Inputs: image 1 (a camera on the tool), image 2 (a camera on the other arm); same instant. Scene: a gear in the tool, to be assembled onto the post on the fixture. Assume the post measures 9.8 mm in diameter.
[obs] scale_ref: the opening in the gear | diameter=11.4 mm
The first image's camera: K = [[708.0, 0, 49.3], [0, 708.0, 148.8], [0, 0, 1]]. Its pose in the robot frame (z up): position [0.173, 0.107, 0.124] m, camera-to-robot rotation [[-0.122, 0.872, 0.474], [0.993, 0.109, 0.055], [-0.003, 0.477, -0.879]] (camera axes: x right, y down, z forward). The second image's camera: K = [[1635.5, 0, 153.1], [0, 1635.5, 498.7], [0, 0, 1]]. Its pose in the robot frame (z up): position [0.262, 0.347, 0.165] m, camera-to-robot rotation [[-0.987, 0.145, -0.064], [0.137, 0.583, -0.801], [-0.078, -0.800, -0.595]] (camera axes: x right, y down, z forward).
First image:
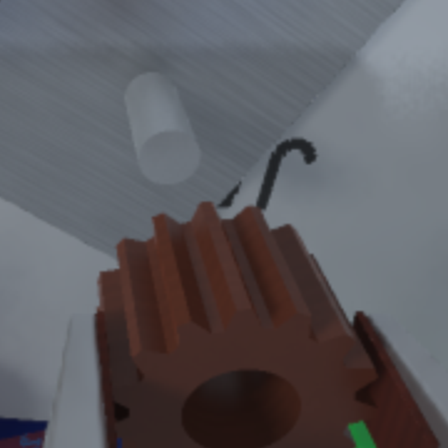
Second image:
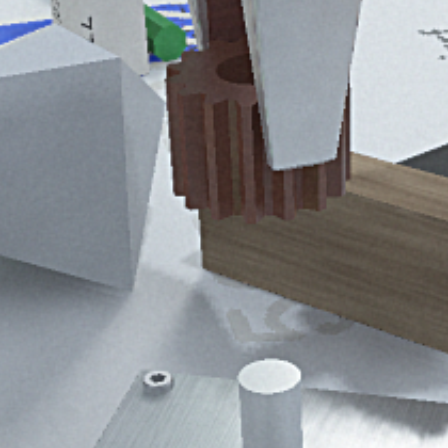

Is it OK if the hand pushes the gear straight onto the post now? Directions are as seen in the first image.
Yes. It's lined up and straight, so slide it straight on.
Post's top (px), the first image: (169, 158)
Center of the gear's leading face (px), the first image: (205, 294)
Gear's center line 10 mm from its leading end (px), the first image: (224, 357)
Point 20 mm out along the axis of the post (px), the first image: (191, 231)
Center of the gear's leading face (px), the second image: (261, 181)
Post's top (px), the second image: (269, 376)
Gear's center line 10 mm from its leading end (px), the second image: (258, 117)
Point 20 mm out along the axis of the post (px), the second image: (264, 263)
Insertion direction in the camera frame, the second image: [0.08, 0.80, 0.60]
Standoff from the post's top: 33.1 mm
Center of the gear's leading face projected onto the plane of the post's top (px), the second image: (269, 374)
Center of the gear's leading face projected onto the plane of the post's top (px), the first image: (166, 157)
